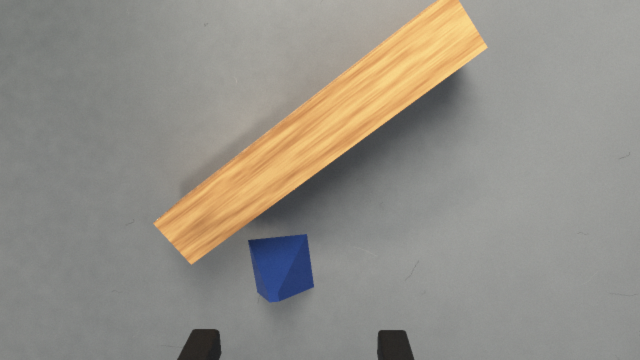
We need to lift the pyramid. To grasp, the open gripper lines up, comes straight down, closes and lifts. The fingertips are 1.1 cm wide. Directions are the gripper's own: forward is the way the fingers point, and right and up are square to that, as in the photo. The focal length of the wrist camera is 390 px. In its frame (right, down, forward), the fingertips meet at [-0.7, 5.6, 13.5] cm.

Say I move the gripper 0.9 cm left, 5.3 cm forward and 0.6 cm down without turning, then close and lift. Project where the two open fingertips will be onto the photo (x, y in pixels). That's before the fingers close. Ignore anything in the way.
[231, 277] and [343, 277]

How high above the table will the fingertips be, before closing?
1.9 cm

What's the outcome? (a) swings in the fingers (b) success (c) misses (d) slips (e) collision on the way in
b

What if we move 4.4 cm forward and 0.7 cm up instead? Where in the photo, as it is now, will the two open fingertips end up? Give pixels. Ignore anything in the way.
[245, 261] and [365, 261]
